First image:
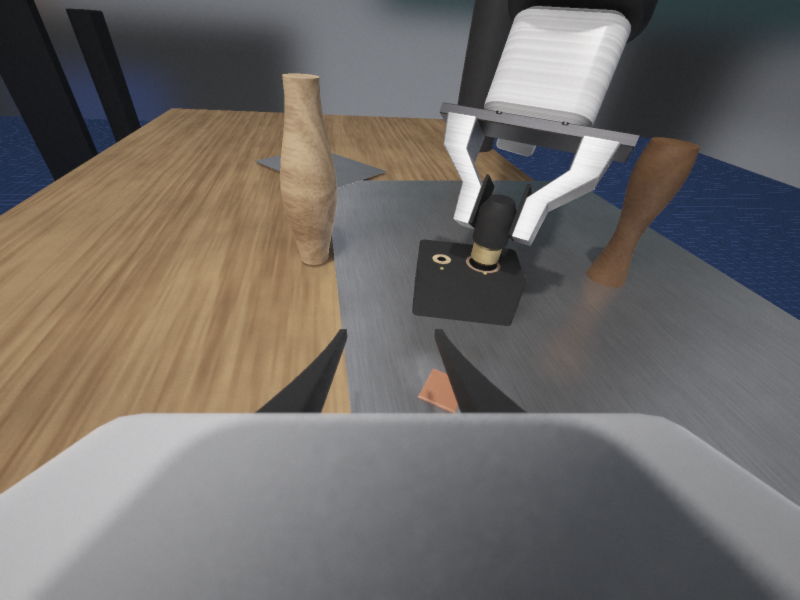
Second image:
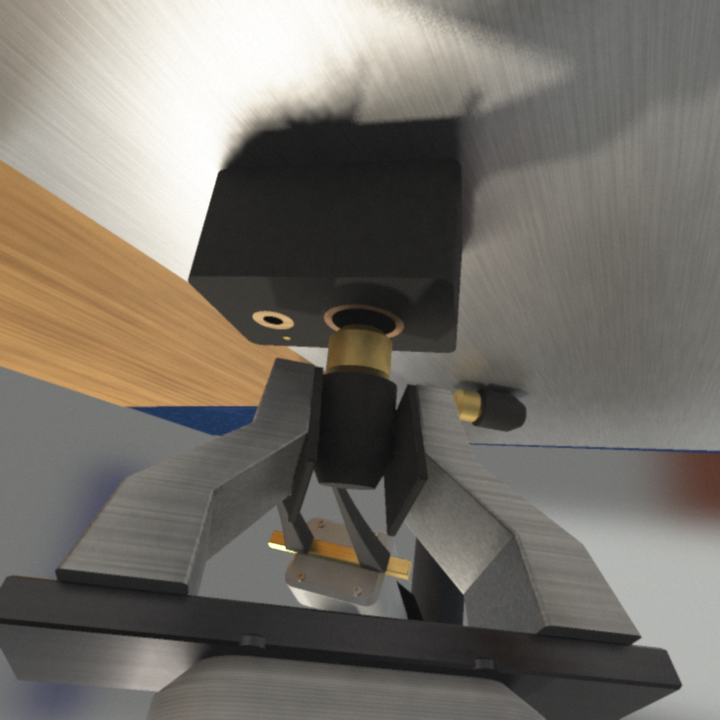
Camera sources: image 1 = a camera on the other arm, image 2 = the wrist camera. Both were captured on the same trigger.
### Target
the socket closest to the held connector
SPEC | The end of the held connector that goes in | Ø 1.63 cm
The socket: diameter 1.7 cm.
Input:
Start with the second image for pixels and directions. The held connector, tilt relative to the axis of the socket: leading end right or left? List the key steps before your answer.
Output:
Leading end at (361, 333)
30 mm back along its center line: (350, 448)
If it were straight, that would be at (346, 447)
The difference has a component of 4.6 px right
At about 4.17 px/mm, that's 4.6 / 4.17 = 1.1 mm
Its back end leans asin(1.1 / 30) = 2° that way, so its leading end points left
Answer: left
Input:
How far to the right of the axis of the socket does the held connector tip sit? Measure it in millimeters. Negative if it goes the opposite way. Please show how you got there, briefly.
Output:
Leading end at (361, 333), socket at (363, 323)
Gap along the axis ≈ 2.6 mm
Pushed straight in, it lands at (362, 324)
Its miss has a component of 0.8 px left
Scale that way ≈ 3.83 px/mm
Offset = 0.8 / 3.83 = 0.2 mm
Answer: -0.2
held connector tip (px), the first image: (483, 260)
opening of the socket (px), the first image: (483, 263)
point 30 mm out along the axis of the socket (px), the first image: (495, 217)
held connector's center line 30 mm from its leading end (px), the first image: (497, 214)
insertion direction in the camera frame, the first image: [-0.07, 0.79, 0.61]
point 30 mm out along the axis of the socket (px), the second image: (348, 436)
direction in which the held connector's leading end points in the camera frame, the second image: [0.09, -0.94, 0.33]
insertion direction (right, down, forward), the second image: [0.13, -0.93, 0.34]
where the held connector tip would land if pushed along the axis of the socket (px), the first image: (482, 264)
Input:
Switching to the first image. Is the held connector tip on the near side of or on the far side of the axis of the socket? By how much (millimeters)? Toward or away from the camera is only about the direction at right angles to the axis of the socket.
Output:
near side, 0.9 mm
